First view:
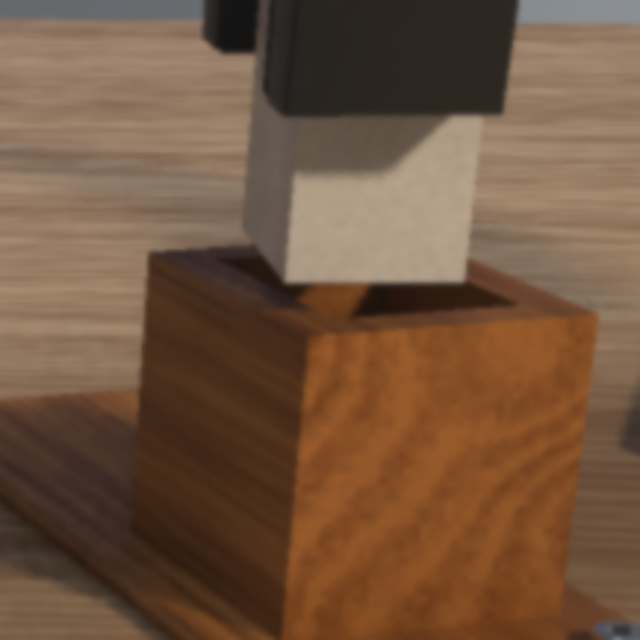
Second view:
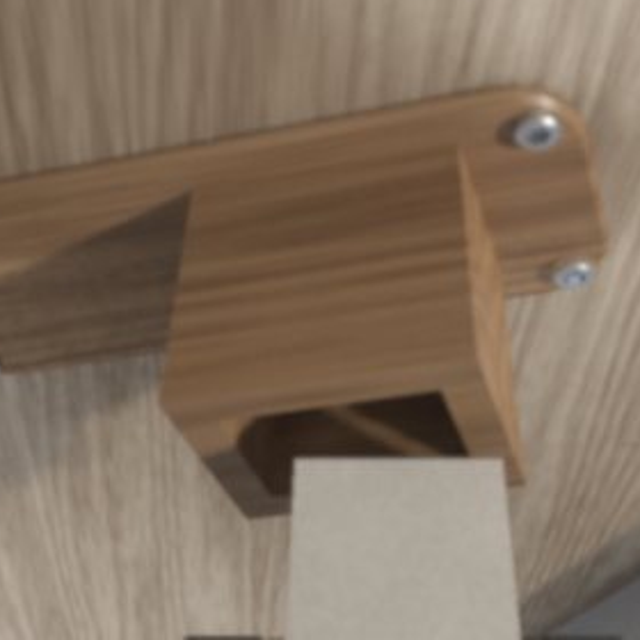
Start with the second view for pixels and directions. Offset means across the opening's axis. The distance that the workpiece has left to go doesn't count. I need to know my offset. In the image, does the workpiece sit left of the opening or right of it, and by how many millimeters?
Right of it, 4.8 mm
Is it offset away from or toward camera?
Away
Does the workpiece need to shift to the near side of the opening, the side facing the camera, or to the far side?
near
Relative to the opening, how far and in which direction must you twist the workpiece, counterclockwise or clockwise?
Twist it 15° counterclockwise.
